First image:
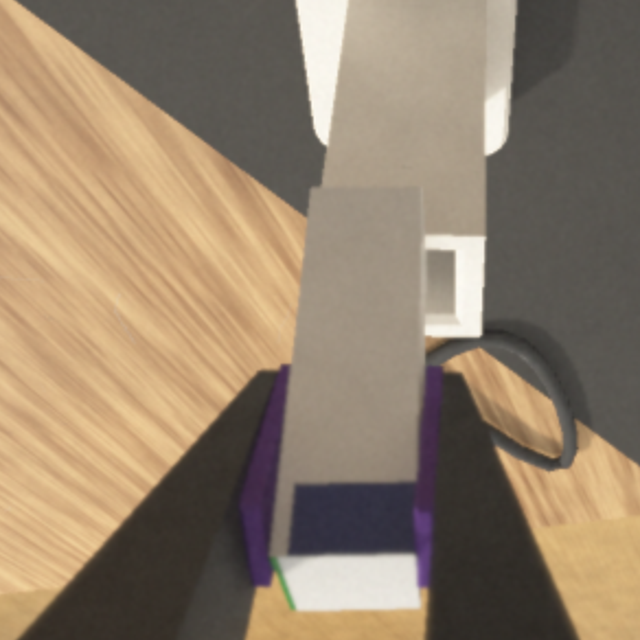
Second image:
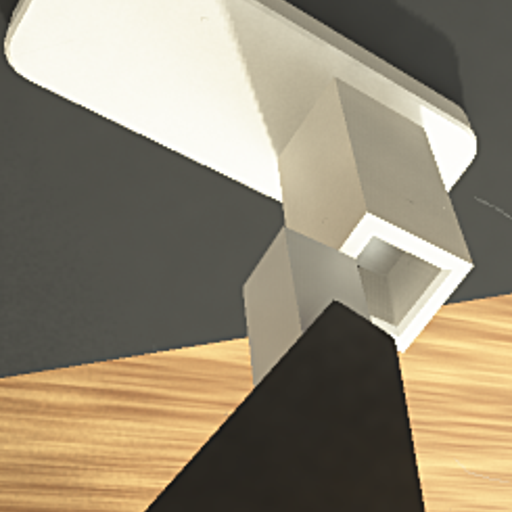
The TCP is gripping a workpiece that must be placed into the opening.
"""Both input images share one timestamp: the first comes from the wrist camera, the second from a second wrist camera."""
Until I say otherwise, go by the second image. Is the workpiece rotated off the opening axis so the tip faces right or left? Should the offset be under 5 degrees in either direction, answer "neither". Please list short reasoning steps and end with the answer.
Tip at [299, 272]
10 mm back along its center line: [305, 304]
If it were straight, that would be at [304, 305]
The difference has a component of 1.2 px right
At about 6.03 px/mm, that's 1.2 / 6.03 = 0.2 mm
Its rear end leans asin(0.2 / 10) = 1° that way, so its tip points left
So: neither

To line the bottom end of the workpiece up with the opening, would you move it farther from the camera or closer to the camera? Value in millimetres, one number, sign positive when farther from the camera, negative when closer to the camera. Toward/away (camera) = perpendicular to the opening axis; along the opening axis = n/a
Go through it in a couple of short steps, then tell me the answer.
The second image: tip at [299, 272], opening at [386, 286]
The first image: tip at [371, 224], opening at [403, 288]
Let g be the gap along the axis, d the offset away from the second image's camera, and s the offset to the right in the second image
s ≈ -14.7 mm
In the second image it looks -5.8 mm out along the axis: 0.59 g + 0.8 d + 0.05 s = -5.8
In the first image it looks -4.8 mm across the axis (right is positive): -0.7 d + 0.71 s = -4.8
Solving: g = 2.3 mm, d = -8.1 mm
So: 8.1

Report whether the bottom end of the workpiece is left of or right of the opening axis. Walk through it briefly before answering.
Tip at [299, 272], opening at [386, 286]
Gap along the axis ≈ 2.4 mm
Pushed straight in, it lands at [298, 264]
Its miss has a component of 82.1 px left
Scale that way ≈ 5.58 px/mm
Offset = 82.1 / 5.58 = 14.7 mm
So: left
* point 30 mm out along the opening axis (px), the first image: [390, 467]
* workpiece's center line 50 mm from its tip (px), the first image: [349, 581]
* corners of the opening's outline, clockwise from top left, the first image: [346, 252], [455, 255], [455, 321], [354, 318]
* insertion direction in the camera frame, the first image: [0.00, -0.80, 0.60]
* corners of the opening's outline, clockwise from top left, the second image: [374, 238], [444, 272], [397, 330], [327, 300]
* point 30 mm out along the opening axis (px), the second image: [411, 390]
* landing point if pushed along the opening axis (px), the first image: [372, 211]
